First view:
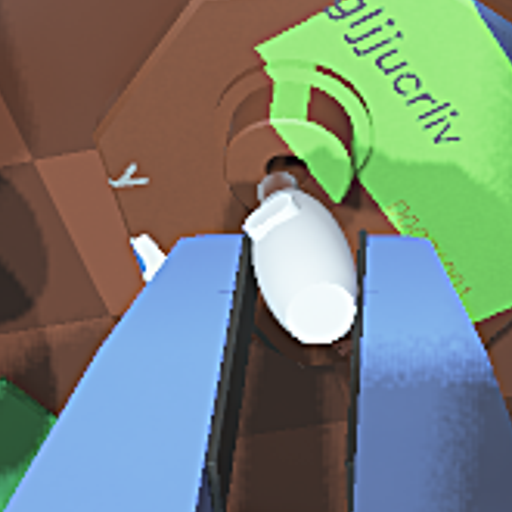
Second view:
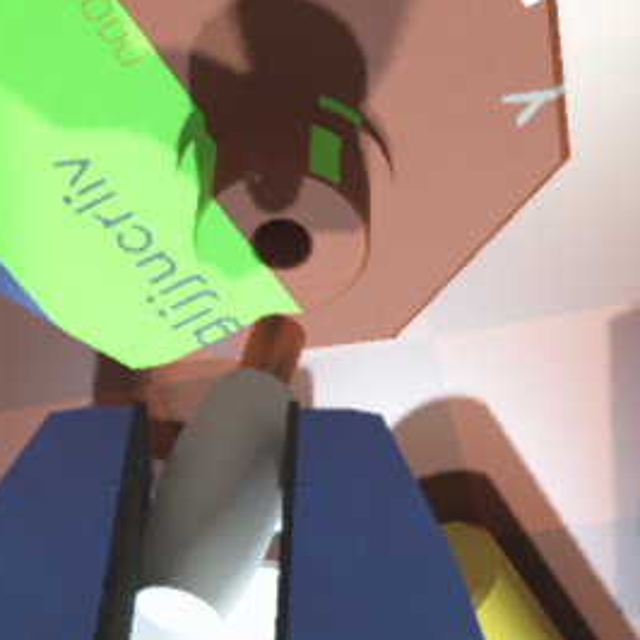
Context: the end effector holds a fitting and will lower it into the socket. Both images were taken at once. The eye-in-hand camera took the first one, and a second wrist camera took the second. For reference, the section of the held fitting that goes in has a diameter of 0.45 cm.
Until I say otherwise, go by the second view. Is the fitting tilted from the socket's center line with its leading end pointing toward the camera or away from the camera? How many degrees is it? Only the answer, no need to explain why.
toward, 14°
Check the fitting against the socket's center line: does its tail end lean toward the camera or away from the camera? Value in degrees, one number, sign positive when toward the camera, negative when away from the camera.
-14
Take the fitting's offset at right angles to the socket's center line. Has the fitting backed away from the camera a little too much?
Yes
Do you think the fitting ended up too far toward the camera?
No
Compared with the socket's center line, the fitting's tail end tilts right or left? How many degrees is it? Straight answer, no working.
left, 13°
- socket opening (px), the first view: (287, 172)
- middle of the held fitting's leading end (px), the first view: (278, 190)
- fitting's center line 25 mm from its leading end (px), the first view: (317, 304)
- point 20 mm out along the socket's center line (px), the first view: (271, 292)
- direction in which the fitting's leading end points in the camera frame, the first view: [-0.23, -0.39, 0.89]
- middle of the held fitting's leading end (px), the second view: (280, 330)
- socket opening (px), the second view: (281, 244)
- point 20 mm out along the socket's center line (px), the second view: (270, 400)
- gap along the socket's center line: 7.4 mm
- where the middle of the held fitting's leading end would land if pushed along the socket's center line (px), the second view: (284, 276)
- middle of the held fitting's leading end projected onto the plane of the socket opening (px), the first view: (284, 149)
